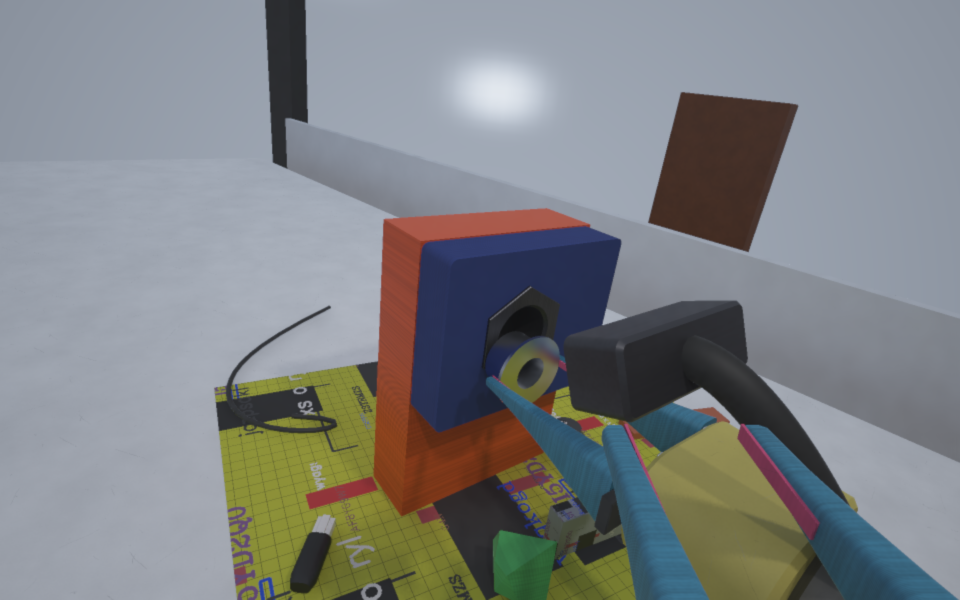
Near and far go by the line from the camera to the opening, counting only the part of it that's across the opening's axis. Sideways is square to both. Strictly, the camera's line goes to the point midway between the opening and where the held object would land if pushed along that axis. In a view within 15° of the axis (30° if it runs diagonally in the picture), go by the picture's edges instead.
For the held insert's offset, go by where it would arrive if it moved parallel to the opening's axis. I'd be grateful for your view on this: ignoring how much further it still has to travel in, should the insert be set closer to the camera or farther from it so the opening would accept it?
farther

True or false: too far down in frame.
True
